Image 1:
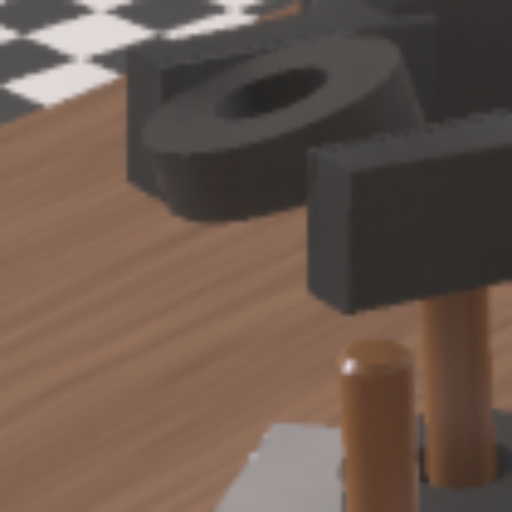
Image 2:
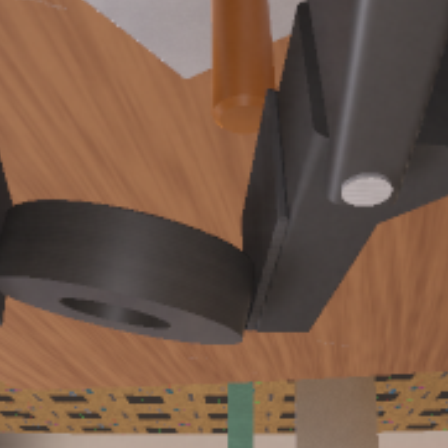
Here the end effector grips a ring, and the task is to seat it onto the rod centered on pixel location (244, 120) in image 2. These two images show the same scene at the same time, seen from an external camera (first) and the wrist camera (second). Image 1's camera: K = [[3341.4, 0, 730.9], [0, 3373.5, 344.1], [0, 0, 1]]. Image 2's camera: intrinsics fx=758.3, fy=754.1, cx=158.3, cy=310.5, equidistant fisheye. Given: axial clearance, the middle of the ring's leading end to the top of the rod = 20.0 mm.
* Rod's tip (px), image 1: (374, 351)
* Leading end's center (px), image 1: (295, 162)
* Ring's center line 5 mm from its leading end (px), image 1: (282, 125)
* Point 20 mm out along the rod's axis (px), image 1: (366, 199)
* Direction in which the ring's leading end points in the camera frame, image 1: [0.27, 0.88, 0.40]
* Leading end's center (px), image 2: (131, 244)
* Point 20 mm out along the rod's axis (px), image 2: (248, 247)
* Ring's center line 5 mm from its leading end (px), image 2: (122, 281)
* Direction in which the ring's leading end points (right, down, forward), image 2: [0.22, -0.96, 0.15]
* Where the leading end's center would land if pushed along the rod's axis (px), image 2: (137, 117)
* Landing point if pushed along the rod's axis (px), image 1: (304, 311)
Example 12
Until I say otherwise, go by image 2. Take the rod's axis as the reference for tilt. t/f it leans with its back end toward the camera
false
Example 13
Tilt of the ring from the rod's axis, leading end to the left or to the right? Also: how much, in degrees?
11.3 deg right
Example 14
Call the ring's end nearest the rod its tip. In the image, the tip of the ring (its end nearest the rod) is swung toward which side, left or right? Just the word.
right
